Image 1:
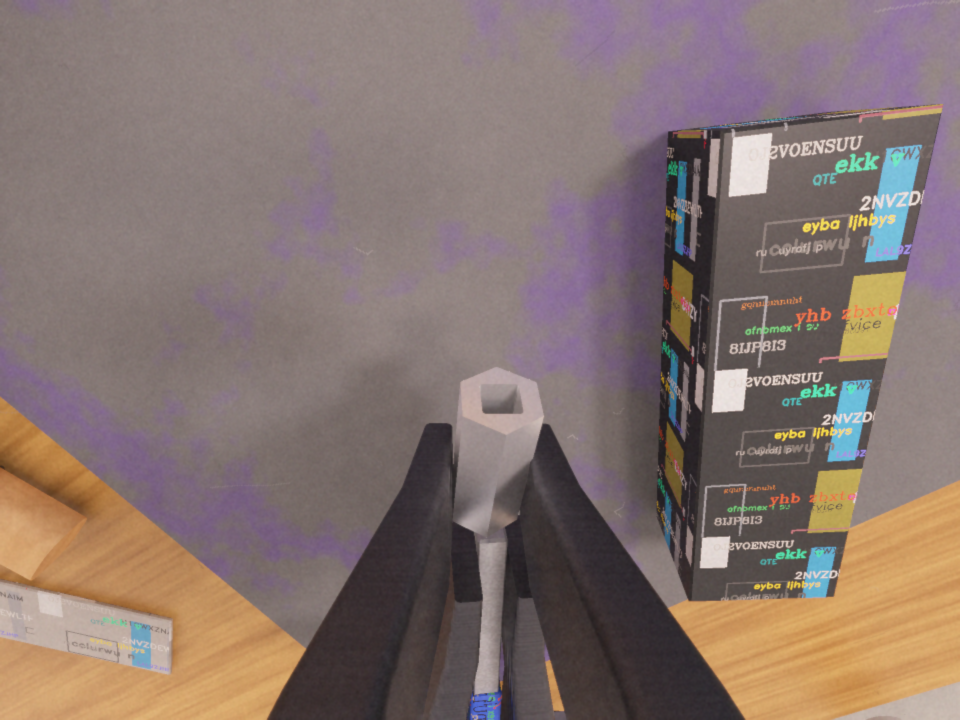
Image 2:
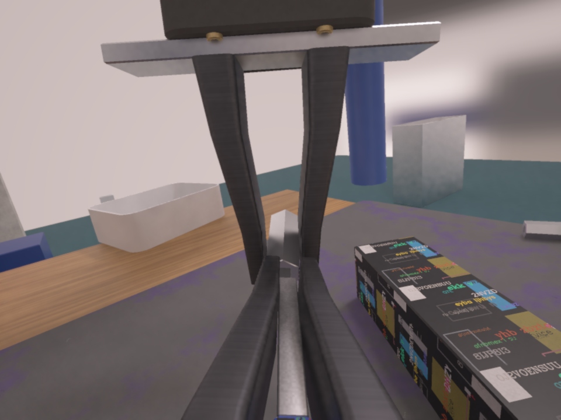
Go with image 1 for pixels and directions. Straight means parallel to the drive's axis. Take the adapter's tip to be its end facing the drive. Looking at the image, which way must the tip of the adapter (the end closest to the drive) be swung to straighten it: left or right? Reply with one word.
right
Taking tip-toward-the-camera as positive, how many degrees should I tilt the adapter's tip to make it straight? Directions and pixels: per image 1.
17 degrees
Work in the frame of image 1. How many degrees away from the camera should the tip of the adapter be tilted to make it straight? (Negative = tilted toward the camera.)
-17°
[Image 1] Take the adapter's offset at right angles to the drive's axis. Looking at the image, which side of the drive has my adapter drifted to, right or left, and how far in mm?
Left, 2 mm
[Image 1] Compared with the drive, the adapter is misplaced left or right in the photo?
Left
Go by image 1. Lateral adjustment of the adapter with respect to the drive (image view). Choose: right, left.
Right
